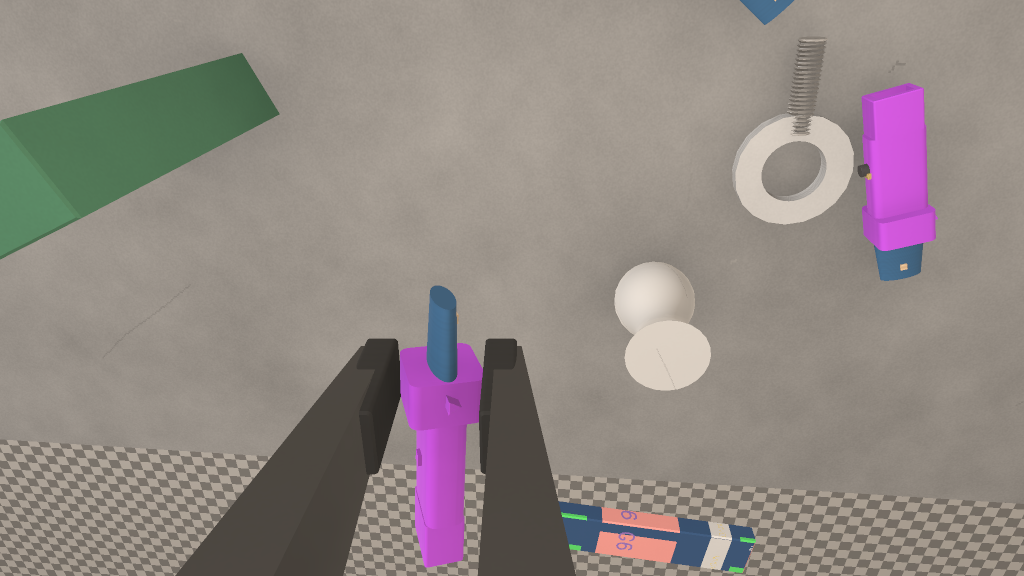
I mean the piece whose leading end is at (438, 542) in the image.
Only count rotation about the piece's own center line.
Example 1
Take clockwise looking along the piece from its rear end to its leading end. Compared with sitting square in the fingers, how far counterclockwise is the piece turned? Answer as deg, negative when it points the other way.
+18
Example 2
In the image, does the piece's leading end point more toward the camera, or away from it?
away
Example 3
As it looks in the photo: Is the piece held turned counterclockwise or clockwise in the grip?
counterclockwise
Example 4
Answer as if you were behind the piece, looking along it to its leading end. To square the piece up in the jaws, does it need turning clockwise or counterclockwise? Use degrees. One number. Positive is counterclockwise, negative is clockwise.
-18
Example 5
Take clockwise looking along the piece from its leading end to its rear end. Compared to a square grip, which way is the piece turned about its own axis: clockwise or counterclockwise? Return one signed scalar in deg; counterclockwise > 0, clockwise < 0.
-18
